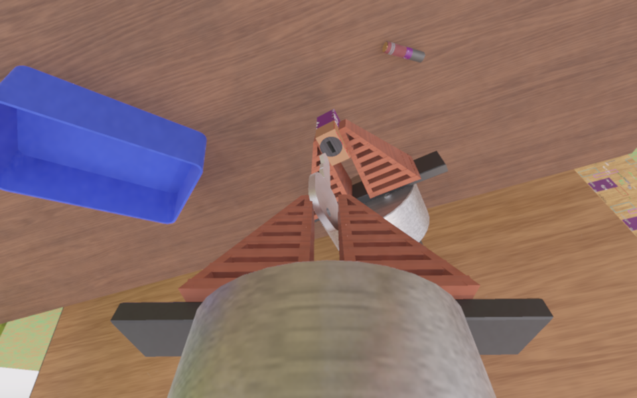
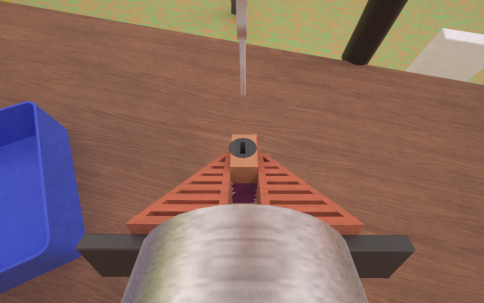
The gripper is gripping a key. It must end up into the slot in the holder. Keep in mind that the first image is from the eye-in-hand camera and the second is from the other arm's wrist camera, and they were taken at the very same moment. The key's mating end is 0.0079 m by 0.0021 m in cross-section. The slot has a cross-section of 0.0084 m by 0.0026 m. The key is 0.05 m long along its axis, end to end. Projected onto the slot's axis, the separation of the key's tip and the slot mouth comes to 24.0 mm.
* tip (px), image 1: (324, 155)
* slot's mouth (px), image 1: (331, 146)
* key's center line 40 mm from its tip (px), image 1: (325, 205)
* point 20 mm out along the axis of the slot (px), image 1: (331, 164)
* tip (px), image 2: (243, 95)
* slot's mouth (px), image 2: (242, 147)
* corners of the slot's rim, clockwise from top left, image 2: (240, 141), (245, 141), (245, 153), (240, 153)
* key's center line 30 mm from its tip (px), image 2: (242, 21)
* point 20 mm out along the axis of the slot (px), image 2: (242, 114)
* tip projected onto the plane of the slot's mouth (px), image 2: (243, 135)
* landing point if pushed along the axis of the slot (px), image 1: (324, 135)
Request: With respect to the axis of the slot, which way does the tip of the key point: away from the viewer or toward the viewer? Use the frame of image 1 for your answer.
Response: toward
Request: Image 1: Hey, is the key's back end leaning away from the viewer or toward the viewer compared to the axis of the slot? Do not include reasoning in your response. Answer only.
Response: away
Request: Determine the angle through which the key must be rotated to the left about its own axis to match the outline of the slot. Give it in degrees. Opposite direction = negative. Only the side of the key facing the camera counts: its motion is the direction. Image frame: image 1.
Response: 0.7
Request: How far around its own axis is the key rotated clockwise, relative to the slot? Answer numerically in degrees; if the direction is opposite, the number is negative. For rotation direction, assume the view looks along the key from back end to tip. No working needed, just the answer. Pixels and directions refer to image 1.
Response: 0.7
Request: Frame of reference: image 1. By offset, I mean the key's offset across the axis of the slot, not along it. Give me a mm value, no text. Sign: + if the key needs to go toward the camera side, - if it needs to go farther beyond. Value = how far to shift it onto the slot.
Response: -8
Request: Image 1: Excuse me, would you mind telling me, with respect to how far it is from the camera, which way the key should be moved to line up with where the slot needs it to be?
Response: Farther from the camera
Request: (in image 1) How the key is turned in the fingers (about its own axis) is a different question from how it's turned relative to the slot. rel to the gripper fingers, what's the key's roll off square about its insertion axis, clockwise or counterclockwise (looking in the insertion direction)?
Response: counterclockwise
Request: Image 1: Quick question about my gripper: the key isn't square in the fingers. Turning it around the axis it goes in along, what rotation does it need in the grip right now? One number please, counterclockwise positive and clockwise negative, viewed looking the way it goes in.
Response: -26.0°
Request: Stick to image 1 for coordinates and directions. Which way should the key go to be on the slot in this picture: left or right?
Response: right
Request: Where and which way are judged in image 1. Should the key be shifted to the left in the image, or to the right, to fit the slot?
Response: It should be shifted to the right.
